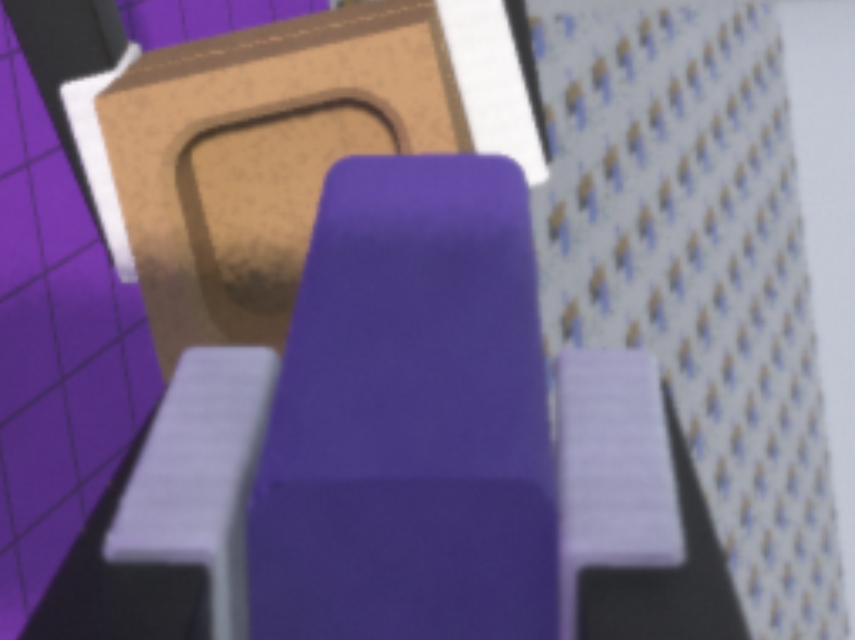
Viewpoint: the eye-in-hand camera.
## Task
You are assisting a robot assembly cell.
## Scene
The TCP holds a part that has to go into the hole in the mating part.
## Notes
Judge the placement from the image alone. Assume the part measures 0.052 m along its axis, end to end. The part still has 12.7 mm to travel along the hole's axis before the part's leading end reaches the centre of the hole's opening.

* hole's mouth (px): (299, 226)
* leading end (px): (427, 250)
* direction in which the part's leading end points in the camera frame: [0.00, -0.18, 0.98]
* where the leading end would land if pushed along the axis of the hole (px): (433, 209)

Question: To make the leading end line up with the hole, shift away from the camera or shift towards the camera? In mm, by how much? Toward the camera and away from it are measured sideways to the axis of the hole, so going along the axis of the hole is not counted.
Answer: away, 5.1 mm

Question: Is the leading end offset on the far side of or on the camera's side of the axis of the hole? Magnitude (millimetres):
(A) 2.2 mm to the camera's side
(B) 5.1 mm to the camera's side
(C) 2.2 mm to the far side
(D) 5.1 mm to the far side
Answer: B

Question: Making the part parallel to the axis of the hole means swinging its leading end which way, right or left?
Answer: right

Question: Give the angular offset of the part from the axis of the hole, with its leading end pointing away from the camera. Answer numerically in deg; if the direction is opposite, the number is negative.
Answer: -5

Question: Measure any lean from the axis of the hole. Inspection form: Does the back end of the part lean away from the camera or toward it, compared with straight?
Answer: The back end leans 5° away from the camera.

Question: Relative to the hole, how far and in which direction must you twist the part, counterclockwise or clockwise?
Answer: Twist it 13° counterclockwise.

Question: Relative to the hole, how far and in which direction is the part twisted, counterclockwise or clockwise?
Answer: It's twisted 13° clockwise.
